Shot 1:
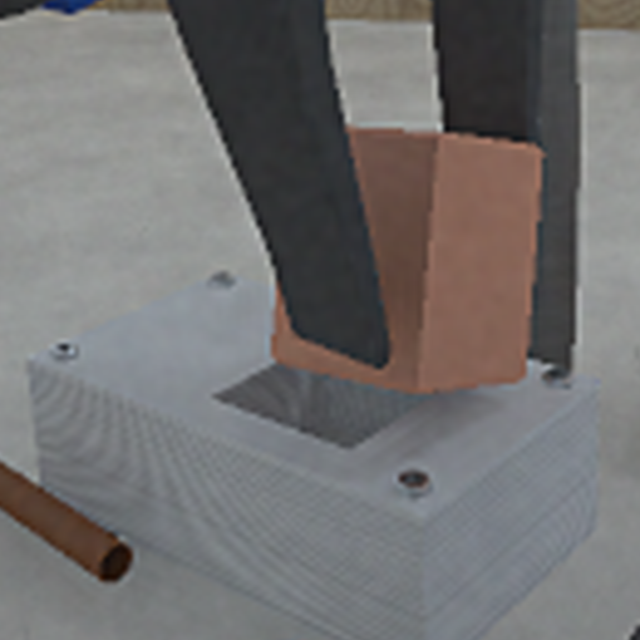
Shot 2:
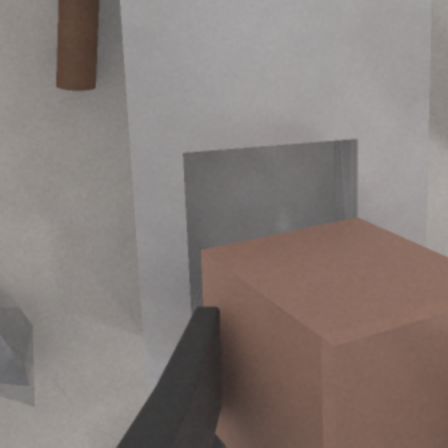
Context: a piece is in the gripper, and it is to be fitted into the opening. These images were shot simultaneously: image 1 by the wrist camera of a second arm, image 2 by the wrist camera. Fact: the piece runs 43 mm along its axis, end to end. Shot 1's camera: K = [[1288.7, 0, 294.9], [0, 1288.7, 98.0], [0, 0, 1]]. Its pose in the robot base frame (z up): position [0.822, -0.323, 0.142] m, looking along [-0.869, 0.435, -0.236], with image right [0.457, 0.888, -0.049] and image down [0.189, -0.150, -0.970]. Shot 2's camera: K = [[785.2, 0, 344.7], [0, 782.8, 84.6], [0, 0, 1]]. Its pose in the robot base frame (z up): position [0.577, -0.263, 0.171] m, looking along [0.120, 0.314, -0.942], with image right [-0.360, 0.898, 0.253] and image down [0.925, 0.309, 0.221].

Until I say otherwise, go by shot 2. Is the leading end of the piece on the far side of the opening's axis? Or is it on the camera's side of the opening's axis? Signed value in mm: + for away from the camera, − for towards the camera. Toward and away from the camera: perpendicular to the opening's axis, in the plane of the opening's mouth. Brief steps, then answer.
Shot 2: leading end at (283, 314), opening at (275, 227)
Shot 1: leading end at (397, 373), opening at (335, 387)
Let g be the gap along the axis, d the offset away from shot 2's camera, and s the offset to the right in shot 2
s ≈ -4.5 mm
In shot 2 it looks 15.4 mm out along the axis: 0.42 g + 0.91 d + 0.03 s = 15.4
In shot 1 it looks 2.0 mm out along the axis: 0.9 g - 0.17 d + 0.41 s = 2.0
Solving: g = 6.9 mm, d = 13.9 mm
Answer: 13.9
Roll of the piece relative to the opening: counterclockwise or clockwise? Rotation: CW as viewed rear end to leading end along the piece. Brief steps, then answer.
Across its leading end, its midline runs from (281, 237) to (285, 389)
Matched to the opening, that would run from (279, 237) to (287, 388)
So it's rolled about 2° clockwise
Answer: Clockwise
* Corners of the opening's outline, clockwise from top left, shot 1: (210, 397), (323, 336), (459, 378), (350, 450)
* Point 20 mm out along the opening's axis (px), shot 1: (331, 288)
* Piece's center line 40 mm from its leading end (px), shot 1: (416, 151)
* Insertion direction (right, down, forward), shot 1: [0.05, 0.97, 0.24]
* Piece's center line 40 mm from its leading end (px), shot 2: (412, 409)
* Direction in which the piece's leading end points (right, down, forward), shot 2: [-0.54, -0.10, 0.84]
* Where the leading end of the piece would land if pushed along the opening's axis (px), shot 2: (277, 296)
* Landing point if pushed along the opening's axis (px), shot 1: (399, 409)
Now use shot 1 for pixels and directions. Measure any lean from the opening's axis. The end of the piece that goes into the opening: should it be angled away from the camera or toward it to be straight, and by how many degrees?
Away from the camera, 17°
